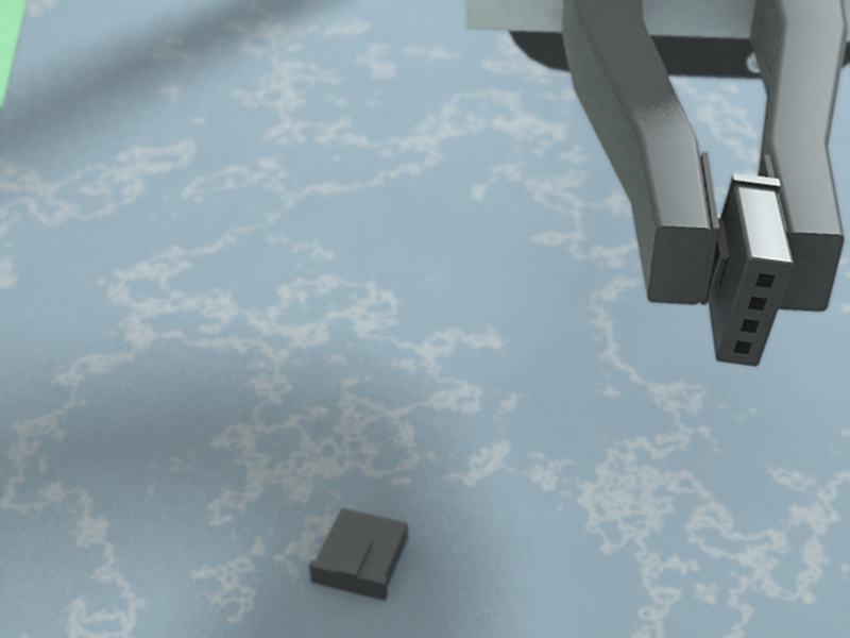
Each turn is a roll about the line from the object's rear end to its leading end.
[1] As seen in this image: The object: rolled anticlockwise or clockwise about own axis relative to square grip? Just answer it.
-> Clockwise
